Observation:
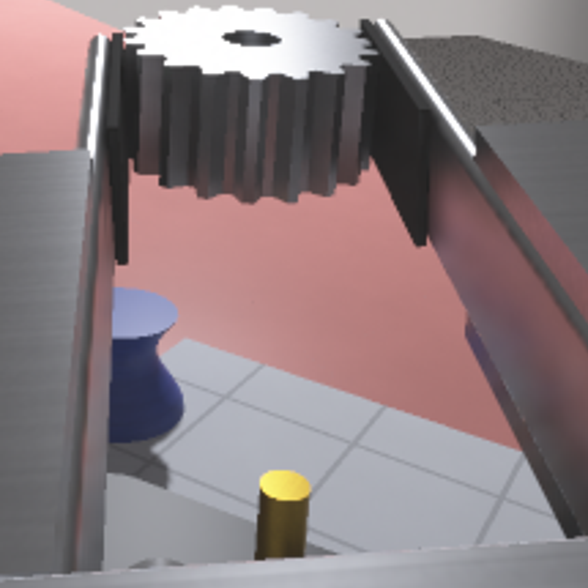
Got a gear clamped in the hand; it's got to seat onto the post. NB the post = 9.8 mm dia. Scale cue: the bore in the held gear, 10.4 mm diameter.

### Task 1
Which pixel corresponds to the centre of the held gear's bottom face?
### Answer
(244, 150)

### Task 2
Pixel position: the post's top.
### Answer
(285, 485)

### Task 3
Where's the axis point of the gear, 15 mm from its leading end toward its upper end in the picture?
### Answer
(249, 69)

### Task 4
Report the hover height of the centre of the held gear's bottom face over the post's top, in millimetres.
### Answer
68.8

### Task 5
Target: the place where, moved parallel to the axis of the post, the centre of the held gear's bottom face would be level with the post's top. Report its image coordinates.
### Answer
(220, 506)

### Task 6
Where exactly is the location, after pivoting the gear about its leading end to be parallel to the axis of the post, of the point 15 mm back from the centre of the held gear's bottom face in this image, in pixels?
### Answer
(249, 67)

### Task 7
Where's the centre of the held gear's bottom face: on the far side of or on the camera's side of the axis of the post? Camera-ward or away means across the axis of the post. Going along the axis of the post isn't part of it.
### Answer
camera's side

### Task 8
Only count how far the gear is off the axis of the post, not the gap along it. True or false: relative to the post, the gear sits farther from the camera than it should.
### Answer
False

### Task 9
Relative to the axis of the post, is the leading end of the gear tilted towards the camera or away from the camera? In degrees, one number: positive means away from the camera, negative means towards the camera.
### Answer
6

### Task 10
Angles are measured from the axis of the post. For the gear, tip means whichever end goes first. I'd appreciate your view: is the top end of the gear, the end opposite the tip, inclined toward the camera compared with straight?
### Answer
Yes

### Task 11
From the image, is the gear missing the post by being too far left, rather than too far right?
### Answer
Yes

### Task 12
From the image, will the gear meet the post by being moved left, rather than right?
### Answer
No
